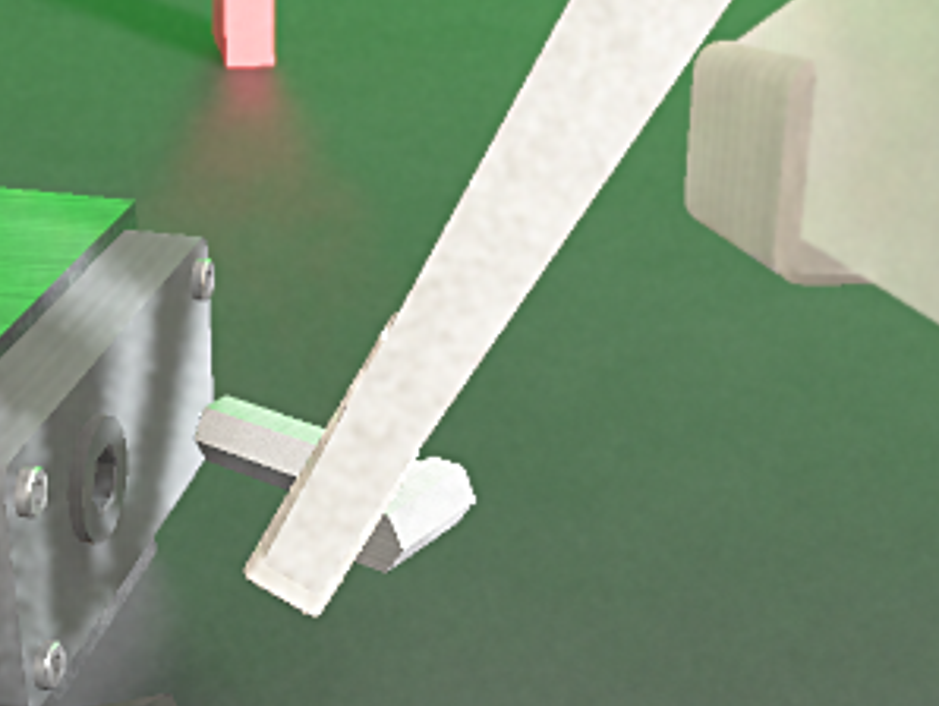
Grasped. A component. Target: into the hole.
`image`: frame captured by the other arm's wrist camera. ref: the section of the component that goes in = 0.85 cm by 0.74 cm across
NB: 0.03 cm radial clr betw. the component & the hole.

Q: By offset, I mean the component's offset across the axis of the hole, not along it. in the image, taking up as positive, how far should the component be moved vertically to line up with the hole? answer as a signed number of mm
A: -8.5 mm

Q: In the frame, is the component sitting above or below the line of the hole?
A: Above

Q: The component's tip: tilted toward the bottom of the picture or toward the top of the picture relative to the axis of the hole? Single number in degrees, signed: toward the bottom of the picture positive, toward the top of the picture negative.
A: -10.7

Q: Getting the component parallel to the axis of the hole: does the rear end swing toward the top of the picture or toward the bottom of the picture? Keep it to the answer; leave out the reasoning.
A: up

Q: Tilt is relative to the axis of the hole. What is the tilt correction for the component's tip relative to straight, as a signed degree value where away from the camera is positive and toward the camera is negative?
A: -18.9°

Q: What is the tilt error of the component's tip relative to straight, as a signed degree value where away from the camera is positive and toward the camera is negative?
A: +18.9°

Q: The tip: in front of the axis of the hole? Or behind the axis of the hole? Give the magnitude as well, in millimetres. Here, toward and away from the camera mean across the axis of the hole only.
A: in front, 9.0 mm

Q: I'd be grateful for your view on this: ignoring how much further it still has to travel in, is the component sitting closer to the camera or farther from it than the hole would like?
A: closer
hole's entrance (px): (105, 480)
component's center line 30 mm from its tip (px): (411, 497)
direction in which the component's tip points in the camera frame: [-0.81, -0.34, 0.47]
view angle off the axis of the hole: 70.7 degrees
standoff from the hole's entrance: 16.5 mm
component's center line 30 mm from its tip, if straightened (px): (446, 455)
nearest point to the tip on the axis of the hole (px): (224, 495)
